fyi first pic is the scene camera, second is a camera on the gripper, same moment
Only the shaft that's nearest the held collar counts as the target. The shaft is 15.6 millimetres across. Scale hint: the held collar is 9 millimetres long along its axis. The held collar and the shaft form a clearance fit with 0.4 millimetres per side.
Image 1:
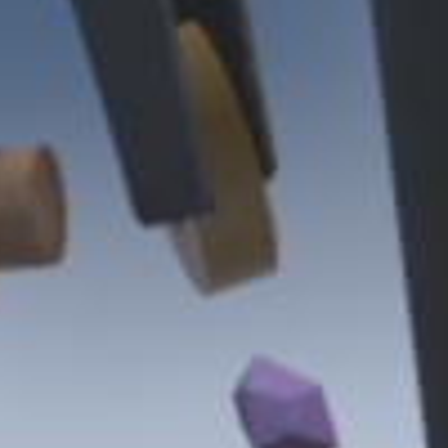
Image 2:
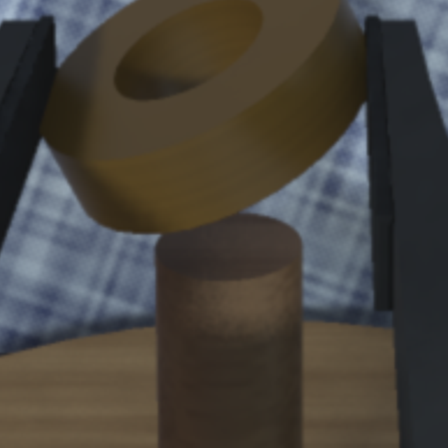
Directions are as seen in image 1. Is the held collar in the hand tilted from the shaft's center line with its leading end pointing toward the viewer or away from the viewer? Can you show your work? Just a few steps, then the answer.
If it were straight, the held collar would be seen about 76° from end-on
It's seen about 98° from end-on
Its back end leans 98 - 76 = 22° away from the viewer, so its leading end points toward the viewer
Answer: Toward
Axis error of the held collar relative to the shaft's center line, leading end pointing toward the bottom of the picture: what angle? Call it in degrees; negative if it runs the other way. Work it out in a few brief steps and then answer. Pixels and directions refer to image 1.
Leading end at (162, 172)
10 mm back along its center line: (237, 147)
If it were straight, that would be at (240, 165)
The difference has a component of 18.6 px toward the top of the picture
At about 8.07 px/mm, that's 18.6 / 8.07 = 2.3 mm
Its back end leans asin(2.3 / 10) = 13° that way, so its leading end points toward the bottom of the picture
Answer: 13
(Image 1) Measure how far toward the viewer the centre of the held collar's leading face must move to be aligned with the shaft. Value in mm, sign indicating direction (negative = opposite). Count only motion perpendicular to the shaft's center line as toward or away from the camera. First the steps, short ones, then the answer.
Image 1: leading end at (162, 172), shaft at (49, 205)
Image 2: leading end at (225, 119), shaft at (228, 244)
Let g be the gap along the axis, d the offset away from image 1's camera, and s the offset downward in image 1
s ≈ -2.7 mm
In image 1 it looks 14.3 mm out along the axis: 0.96 g + 0.27 d = 14.3
In image 2 it looks -0.2 mm across the axis (right is positive): -0.99 d + 0.16 s = -0.2
Solving: g = 15.0 mm, d = -0.2 mm
Answer: -0.2
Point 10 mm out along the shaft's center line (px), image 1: (126, 198)
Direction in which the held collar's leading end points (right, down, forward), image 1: [-0.94, 0.33, -0.11]
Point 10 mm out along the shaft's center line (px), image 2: (227, 154)
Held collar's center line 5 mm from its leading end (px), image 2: (205, 80)
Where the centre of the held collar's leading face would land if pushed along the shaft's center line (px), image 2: (226, 257)
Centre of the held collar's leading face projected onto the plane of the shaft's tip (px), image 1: (47, 183)
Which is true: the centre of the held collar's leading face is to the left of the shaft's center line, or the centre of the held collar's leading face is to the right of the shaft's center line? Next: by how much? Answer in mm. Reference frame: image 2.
Left, 0.2 mm
